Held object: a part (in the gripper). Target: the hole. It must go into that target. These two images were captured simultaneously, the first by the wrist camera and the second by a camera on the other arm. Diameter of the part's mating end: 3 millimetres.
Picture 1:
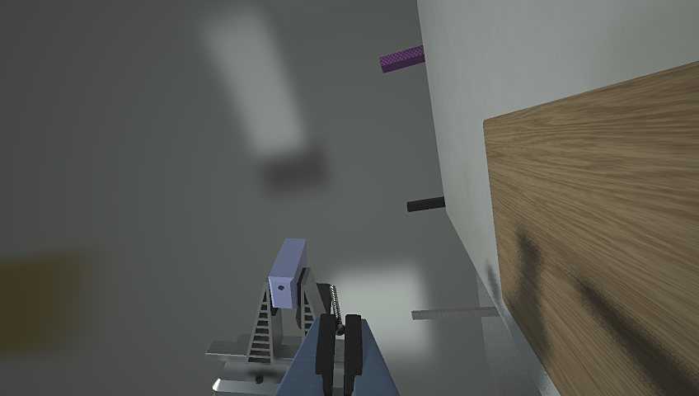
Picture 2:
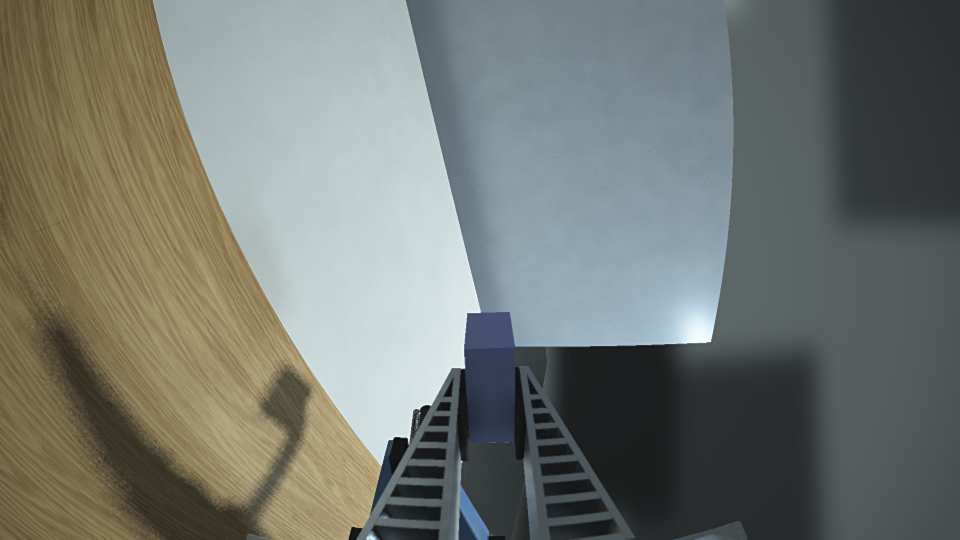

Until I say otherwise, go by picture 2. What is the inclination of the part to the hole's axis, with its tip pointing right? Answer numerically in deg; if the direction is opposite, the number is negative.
12
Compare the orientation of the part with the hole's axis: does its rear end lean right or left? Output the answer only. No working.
Left
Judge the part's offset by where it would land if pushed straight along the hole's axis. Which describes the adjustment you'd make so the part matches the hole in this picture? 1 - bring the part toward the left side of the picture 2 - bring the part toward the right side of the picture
2
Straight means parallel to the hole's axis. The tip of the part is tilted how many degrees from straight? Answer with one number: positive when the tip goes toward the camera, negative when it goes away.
+4°
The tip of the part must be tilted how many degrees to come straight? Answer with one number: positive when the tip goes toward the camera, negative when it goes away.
-4°
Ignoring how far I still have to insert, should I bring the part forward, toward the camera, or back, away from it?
I should bring it forward.
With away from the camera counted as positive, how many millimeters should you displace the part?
-12.9 mm
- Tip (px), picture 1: (332, 287)
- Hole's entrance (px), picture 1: (281, 287)
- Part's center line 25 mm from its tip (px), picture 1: (339, 330)
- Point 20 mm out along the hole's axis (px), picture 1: (269, 320)
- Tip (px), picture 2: (416, 411)
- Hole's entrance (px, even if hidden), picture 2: (490, 412)
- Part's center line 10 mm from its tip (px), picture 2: (414, 428)
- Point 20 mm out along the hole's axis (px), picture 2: (491, 452)
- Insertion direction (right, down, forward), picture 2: [-0.03, -0.95, -0.30]
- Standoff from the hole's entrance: 6.5 mm
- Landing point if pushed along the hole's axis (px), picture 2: (414, 397)
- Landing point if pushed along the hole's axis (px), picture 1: (333, 277)
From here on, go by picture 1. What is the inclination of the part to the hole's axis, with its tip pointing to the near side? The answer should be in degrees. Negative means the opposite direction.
-6
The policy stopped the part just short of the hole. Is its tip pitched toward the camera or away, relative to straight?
Its tip is pitched away from the camera.
